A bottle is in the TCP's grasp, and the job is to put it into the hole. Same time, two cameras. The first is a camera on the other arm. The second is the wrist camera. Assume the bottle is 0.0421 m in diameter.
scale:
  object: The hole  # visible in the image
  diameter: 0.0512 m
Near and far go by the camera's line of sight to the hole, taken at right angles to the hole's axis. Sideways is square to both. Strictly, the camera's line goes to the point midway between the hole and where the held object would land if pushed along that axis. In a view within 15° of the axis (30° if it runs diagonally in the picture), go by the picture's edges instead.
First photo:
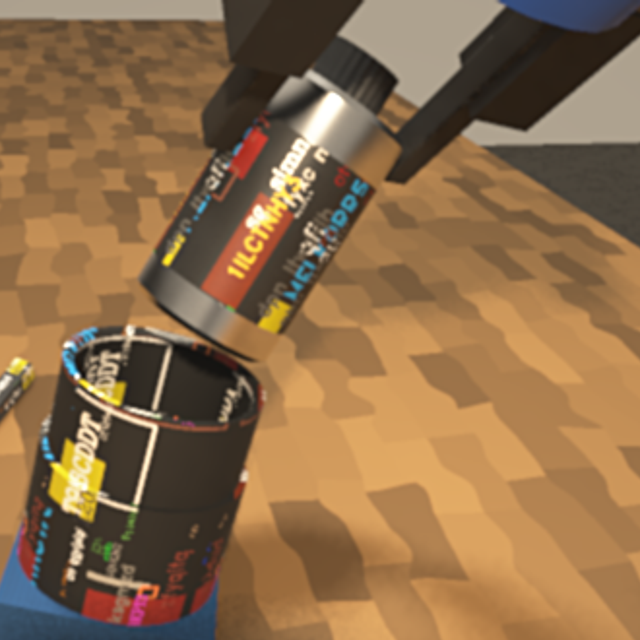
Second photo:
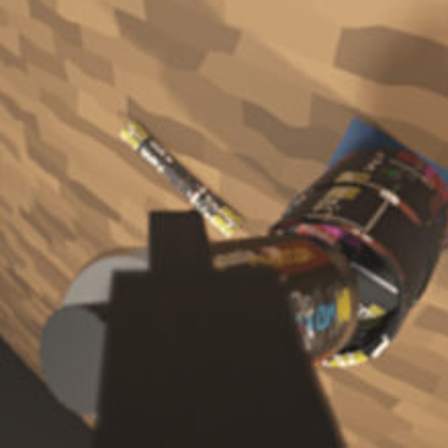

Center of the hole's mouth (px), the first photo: (166, 372)
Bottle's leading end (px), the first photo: (199, 324)
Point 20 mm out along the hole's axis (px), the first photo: (182, 307)
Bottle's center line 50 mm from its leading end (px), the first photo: (297, 168)
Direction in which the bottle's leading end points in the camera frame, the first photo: [-0.55, 0.81, 0.21]
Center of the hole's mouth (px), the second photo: (318, 296)
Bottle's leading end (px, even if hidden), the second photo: (294, 299)
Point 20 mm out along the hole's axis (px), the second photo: (290, 330)
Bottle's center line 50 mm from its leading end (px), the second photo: (191, 333)
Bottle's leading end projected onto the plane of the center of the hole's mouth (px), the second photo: (314, 277)
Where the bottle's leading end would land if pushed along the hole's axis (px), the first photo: (187, 369)
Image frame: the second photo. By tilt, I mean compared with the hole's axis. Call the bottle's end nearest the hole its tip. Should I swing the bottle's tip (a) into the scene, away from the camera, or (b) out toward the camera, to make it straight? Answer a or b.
b
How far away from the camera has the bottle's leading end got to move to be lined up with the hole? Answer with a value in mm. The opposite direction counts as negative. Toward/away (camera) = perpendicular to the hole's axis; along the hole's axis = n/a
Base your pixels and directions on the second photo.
+5.4
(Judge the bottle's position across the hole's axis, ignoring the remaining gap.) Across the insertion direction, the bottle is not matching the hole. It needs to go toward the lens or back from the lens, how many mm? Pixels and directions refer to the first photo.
Toward the lens, 5.2 mm.
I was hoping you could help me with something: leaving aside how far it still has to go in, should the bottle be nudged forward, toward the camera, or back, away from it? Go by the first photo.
forward
